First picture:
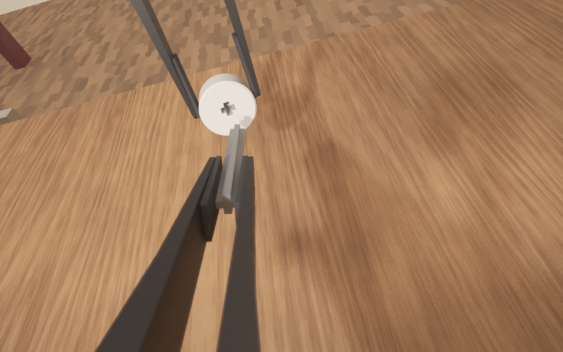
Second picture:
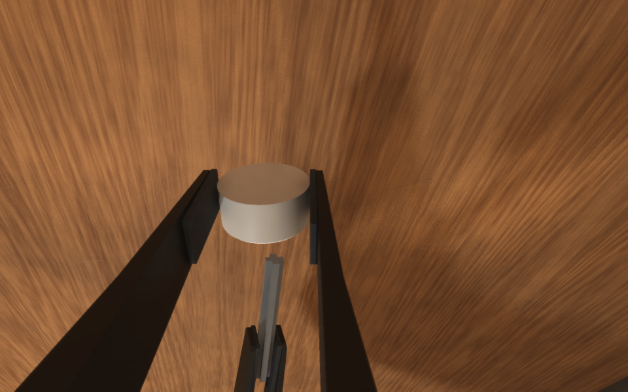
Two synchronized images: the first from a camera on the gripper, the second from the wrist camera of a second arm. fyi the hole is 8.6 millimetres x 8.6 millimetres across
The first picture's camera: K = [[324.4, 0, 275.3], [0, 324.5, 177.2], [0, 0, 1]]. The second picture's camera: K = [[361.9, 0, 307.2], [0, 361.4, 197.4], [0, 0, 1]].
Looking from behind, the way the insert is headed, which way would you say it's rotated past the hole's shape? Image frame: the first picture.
Clockwise.
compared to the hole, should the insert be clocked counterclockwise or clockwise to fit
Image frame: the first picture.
counterclockwise
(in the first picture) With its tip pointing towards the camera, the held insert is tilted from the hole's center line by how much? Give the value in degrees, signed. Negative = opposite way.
-5
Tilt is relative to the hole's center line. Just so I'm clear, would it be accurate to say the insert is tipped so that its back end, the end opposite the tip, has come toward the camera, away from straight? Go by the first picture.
Yes
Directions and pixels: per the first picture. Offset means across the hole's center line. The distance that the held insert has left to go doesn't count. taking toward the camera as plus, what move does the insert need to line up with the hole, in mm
+4.4 mm
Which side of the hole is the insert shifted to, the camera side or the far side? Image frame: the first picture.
The far side, 4.4 mm.
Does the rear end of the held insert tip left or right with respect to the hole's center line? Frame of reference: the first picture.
Left
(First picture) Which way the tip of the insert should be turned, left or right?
It should be turned to the left.
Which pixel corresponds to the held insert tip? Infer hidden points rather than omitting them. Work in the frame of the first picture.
[237, 131]
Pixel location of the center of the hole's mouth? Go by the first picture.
[228, 109]
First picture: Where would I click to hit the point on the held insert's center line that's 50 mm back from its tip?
[231, 174]
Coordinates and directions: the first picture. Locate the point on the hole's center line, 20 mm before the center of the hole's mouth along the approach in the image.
[231, 122]
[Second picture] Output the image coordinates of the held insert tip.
[274, 258]
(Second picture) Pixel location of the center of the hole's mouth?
[266, 220]
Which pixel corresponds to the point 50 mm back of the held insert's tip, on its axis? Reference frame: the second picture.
[265, 343]
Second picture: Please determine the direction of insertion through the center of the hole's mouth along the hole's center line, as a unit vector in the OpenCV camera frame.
[0.00, -0.87, -0.50]
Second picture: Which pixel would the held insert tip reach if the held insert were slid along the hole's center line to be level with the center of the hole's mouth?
[272, 213]
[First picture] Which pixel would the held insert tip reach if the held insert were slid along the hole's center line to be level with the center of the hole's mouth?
[233, 115]
